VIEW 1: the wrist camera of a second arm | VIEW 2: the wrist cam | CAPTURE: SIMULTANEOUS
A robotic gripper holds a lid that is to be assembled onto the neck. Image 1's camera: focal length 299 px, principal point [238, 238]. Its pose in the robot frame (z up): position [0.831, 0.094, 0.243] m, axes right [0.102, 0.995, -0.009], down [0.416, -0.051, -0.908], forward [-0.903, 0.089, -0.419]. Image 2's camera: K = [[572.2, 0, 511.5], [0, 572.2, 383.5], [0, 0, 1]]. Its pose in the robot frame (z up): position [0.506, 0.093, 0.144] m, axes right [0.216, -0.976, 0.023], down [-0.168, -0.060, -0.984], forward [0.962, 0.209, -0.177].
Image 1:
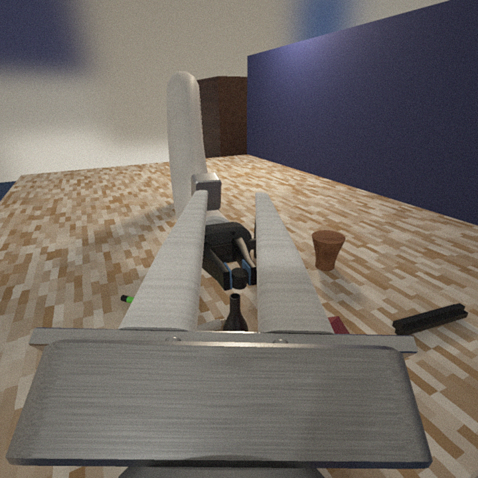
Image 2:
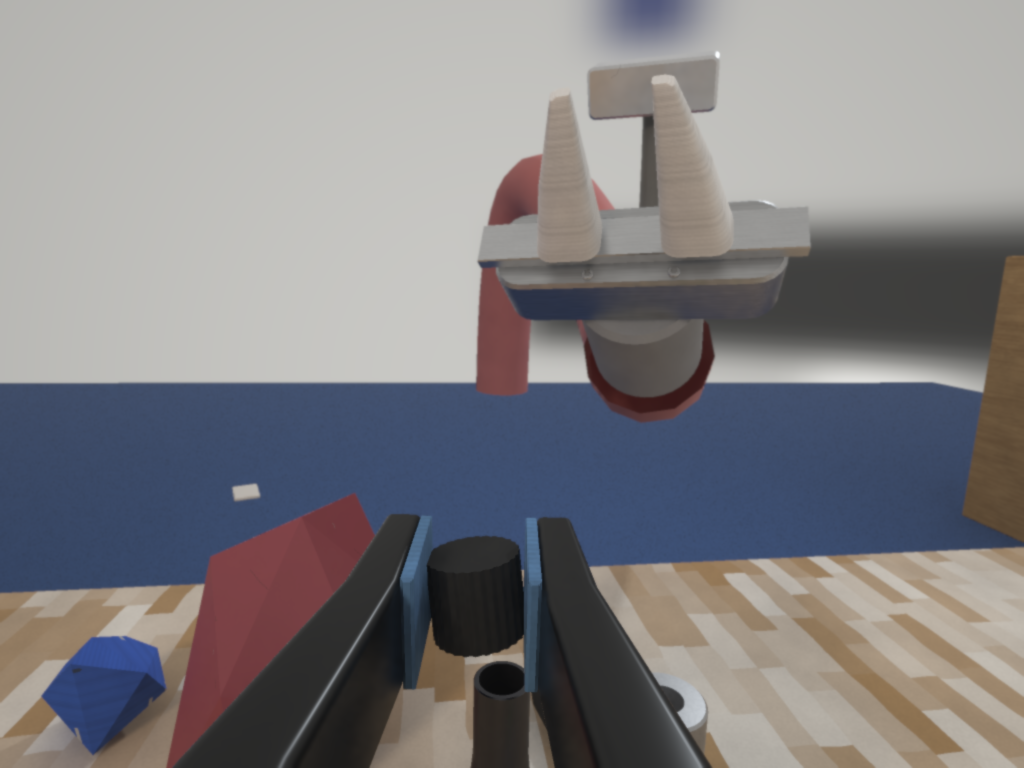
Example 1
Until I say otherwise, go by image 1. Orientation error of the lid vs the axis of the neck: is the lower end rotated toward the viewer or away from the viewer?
Away
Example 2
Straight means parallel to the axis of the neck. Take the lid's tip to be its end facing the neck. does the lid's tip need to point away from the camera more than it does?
no
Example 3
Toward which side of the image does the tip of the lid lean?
Left
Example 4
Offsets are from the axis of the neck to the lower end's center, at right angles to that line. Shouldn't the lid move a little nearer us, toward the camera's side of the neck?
Yes
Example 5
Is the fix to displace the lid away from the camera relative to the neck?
No
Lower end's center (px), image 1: [238, 284]
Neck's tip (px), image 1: [234, 296]
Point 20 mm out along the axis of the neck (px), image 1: [234, 278]
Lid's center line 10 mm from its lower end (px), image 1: [239, 275]
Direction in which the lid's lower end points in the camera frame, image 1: [-0.13, 0.88, 0.46]
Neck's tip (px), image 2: [502, 678]
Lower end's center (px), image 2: [480, 630]
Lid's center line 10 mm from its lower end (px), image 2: [474, 575]
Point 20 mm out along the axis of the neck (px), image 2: [504, 576]
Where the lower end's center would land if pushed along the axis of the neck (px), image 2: [479, 686]
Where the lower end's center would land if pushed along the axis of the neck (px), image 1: [238, 294]
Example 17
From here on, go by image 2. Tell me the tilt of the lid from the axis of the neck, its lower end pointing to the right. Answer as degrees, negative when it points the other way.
6
